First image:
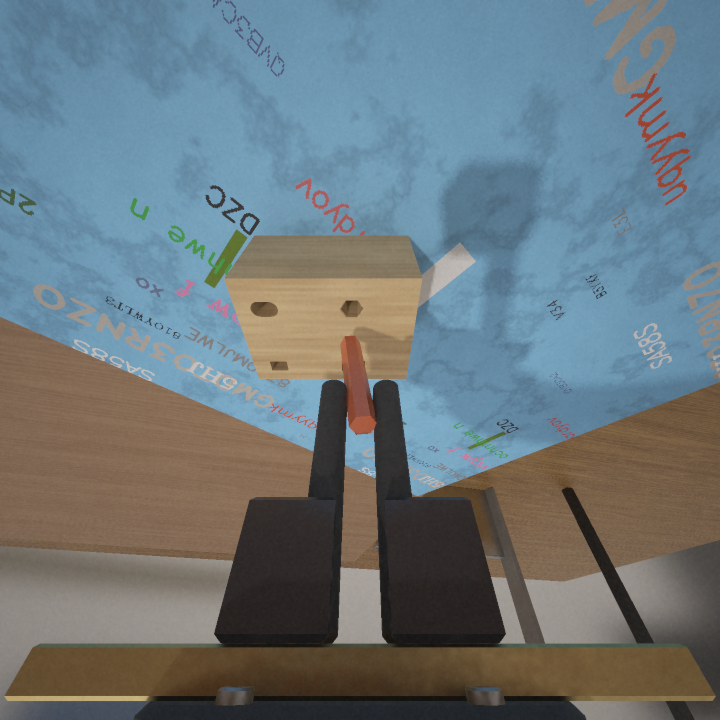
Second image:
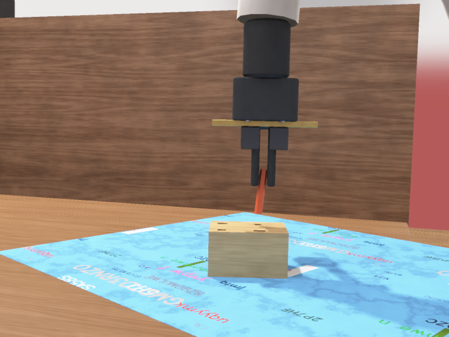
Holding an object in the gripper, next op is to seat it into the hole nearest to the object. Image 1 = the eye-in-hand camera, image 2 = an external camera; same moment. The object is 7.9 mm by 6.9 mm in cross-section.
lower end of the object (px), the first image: (350,343)
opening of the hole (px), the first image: (351,309)
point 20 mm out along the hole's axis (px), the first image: (350,340)
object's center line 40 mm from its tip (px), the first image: (361,413)
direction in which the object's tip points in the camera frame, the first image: [-0.11, -0.55, 0.83]
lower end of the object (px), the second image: (258,213)
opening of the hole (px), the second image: (258,224)
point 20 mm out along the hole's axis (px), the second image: (258,204)
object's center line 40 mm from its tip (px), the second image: (263,174)
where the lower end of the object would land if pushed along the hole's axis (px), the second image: (257,225)
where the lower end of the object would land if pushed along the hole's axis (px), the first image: (350,325)

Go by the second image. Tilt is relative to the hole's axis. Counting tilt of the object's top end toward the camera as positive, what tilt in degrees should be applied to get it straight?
10°

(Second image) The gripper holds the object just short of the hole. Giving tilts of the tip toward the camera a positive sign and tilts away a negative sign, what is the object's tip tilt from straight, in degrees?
+10°

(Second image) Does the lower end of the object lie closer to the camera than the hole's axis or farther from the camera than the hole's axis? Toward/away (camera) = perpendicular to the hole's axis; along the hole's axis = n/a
closer

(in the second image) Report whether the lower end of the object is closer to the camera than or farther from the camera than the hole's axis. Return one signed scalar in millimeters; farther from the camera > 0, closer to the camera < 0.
-7.9

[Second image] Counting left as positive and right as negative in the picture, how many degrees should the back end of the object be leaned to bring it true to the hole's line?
6°

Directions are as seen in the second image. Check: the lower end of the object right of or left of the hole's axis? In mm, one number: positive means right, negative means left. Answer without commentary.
-0.2

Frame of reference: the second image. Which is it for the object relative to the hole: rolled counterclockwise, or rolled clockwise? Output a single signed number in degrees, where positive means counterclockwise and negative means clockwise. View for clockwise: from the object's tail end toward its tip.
0
